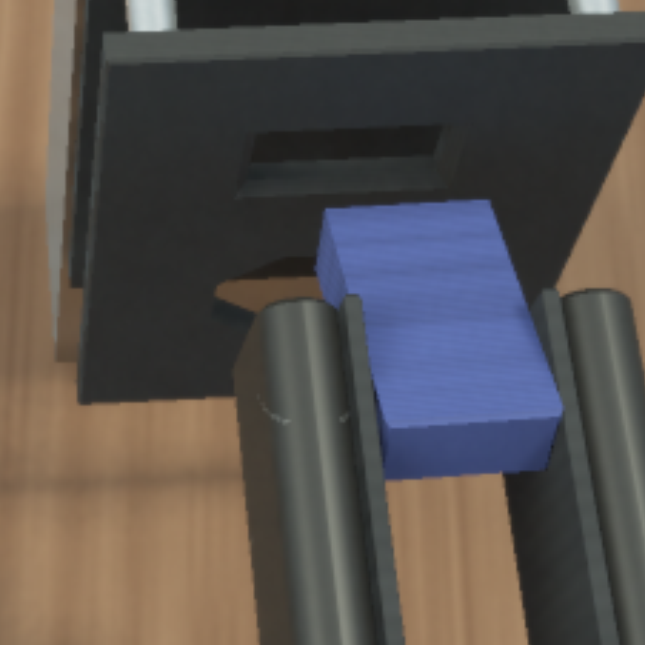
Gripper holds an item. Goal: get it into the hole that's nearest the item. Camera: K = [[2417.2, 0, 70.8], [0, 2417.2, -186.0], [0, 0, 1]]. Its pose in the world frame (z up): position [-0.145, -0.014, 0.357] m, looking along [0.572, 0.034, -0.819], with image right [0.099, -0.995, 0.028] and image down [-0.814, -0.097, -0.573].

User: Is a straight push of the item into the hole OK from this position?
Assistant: Not yet. Tilt the item's rear end 7° left and 17° away from the camera, pivoting on its tip. Roll it 3° counterclockwise, as seen from its rear end. Shift the item 4.1 mm left. Then guide it straight in.

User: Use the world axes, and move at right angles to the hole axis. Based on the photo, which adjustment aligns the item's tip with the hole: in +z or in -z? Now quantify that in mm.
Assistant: 1.2 mm -z

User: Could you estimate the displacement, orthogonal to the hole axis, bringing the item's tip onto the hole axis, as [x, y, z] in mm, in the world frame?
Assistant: [-0.6, 3.9, -1.2]

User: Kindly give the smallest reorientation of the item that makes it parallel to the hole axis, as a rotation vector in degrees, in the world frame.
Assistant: [3, -18, -3]

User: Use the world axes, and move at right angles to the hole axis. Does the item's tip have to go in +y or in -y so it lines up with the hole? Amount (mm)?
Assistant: 3.9 mm +y

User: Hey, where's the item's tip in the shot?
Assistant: [400, 230]

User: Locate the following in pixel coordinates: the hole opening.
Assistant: [350, 161]

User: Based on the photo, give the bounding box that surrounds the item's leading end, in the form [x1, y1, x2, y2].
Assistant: [320, 199, 481, 261]

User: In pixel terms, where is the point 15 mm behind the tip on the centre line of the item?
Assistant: [435, 341]

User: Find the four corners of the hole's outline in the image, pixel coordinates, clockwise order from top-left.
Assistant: [258, 138], [456, 129], [438, 183], [248, 191]

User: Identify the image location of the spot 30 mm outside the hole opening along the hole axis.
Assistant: [389, 433]

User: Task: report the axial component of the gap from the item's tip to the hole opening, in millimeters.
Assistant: 8.8

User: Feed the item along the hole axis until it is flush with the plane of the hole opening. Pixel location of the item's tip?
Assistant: [388, 154]
